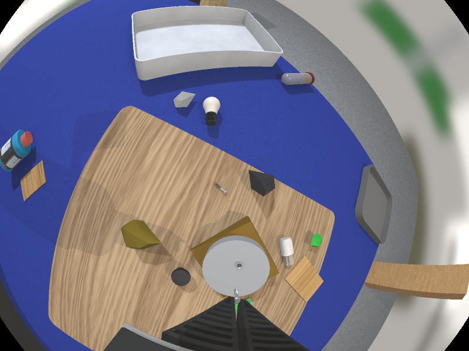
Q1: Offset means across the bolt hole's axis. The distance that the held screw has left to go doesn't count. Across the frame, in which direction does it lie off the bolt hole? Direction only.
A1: left
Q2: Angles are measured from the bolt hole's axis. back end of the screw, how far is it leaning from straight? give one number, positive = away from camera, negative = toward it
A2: -7.2°
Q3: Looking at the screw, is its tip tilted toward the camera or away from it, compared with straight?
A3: away
